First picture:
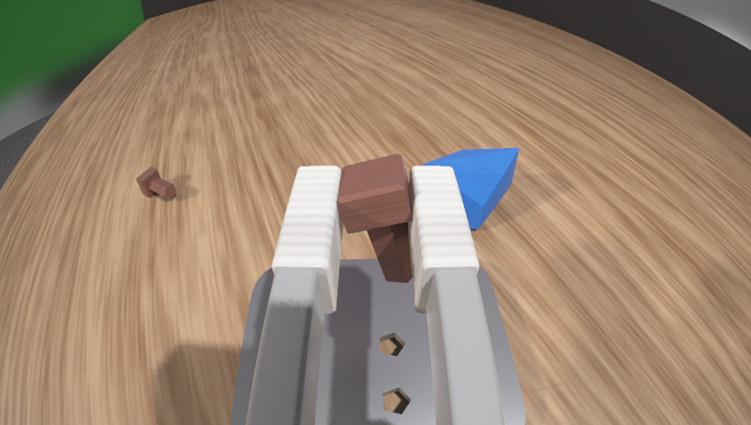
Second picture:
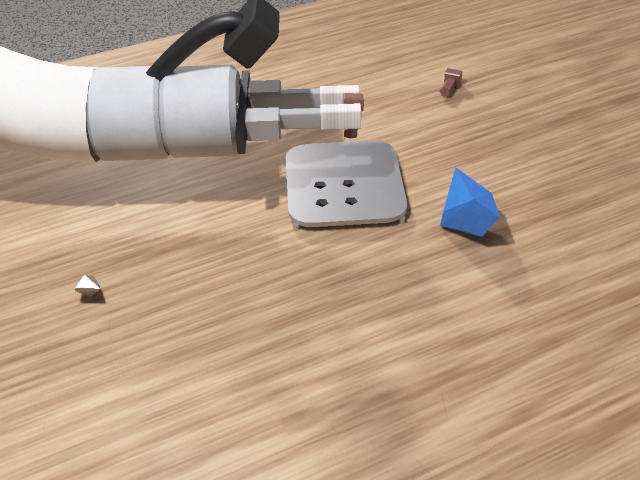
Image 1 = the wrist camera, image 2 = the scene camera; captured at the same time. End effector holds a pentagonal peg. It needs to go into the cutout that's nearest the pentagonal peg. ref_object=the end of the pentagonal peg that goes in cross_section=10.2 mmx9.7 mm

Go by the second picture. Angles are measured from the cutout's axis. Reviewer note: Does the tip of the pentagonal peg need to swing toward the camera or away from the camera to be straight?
The tip needs to swing 15.8° away from the camera.
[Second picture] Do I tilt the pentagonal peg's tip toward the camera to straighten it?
No.
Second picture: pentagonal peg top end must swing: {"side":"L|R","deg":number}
{"side":"L","deg":4.8}
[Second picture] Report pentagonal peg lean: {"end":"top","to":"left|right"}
{"end":"top","to":"right"}
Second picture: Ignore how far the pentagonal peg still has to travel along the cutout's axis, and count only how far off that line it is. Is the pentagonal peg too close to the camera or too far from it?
Too close
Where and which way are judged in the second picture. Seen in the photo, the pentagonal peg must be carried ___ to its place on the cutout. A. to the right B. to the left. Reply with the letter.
B
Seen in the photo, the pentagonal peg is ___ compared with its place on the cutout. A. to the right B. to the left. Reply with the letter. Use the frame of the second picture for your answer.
A
